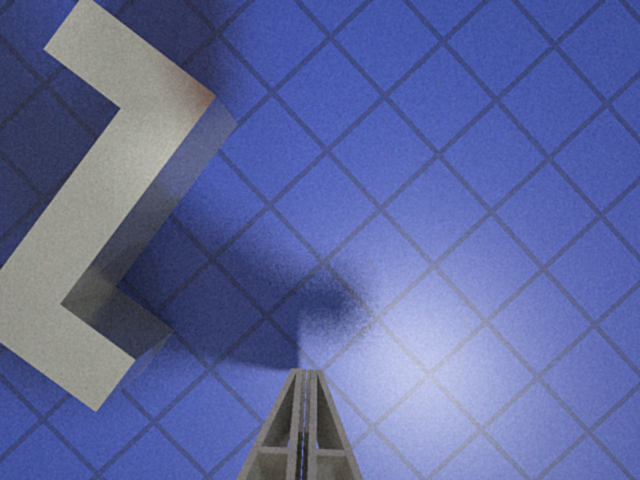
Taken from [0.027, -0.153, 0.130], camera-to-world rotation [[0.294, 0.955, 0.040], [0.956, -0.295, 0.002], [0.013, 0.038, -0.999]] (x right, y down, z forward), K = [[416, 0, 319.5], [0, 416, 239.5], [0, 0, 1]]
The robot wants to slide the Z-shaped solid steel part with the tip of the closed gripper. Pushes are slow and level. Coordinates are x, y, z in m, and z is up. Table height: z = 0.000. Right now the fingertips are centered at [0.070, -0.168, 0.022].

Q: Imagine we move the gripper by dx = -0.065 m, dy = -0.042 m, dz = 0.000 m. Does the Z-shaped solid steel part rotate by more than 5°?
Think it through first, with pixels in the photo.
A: The push goes from [305, 396] to [74, 206].
In the photo, it goes mostly left.
The center of mass is at [117, 209]. Projected to the push's height, it's at [103, 208].
The push's line passes below the center of mass.
Pushing left, below the center of mass, turns it clockwise.
Answer: Yes.
